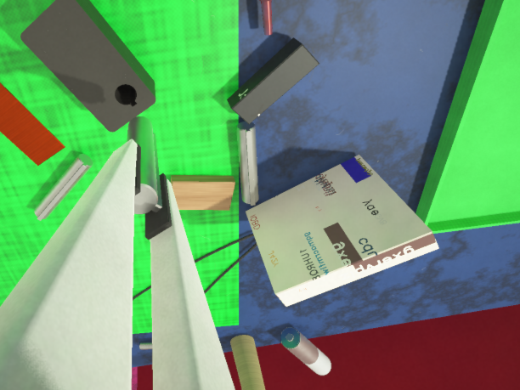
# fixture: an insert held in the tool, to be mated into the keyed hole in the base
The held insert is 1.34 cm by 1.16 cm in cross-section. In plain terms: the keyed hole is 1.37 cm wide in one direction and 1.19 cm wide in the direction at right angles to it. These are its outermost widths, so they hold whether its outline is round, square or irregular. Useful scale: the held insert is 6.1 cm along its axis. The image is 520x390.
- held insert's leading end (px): [140, 127]
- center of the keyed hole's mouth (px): [125, 94]
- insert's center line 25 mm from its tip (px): [139, 150]
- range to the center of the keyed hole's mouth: 18.8 cm
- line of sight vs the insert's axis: 21 deg
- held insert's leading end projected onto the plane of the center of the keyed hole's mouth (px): [140, 100]

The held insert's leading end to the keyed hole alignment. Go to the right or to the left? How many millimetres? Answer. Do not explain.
left, 8.3 mm

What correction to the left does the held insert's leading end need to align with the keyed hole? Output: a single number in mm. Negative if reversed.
8.3

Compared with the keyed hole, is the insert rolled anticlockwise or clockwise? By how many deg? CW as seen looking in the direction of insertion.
anticlockwise, 19 deg

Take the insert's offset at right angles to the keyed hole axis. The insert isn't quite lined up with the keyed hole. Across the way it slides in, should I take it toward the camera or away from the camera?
toward

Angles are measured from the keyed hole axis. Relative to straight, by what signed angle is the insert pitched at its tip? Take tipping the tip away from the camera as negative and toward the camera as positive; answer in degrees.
-7°

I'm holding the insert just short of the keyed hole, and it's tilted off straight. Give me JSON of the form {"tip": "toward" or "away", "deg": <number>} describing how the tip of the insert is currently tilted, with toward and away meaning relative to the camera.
{"tip": "away", "deg": 7}
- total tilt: 7 deg
